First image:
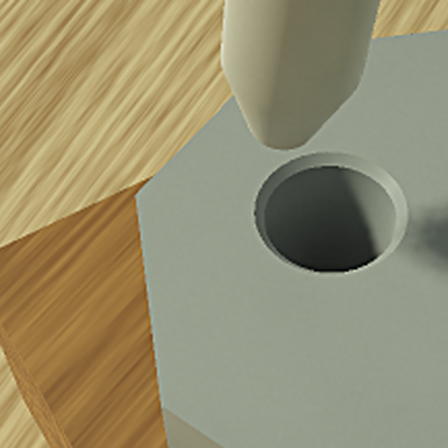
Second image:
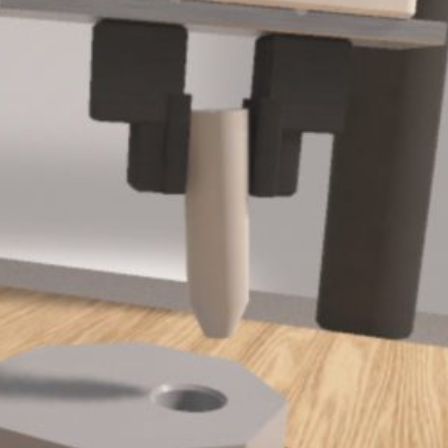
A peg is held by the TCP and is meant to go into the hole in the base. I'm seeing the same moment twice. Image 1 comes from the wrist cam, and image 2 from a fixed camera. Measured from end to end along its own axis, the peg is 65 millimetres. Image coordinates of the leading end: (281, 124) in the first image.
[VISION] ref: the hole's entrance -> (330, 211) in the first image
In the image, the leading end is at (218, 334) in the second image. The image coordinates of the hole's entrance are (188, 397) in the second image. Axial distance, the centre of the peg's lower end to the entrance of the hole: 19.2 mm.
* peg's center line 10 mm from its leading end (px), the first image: (291, 65)
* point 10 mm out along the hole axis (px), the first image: (335, 165)
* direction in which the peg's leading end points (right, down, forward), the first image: [-0.07, 0.41, 0.91]
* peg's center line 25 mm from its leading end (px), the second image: (217, 251)
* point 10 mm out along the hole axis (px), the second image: (190, 365)
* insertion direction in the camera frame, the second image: [-0.06, 0.98, 0.21]
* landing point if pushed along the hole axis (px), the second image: (213, 395)
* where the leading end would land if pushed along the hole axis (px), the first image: (278, 218)

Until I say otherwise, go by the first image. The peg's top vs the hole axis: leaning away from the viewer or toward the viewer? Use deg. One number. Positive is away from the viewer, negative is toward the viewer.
+1

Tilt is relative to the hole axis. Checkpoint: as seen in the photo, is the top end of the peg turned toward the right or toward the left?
right

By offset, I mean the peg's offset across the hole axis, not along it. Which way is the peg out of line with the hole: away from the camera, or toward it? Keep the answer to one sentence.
It is out of line toward the camera.

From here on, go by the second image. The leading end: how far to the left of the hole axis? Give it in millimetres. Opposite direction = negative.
-7.4

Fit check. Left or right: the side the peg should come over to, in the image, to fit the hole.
Left
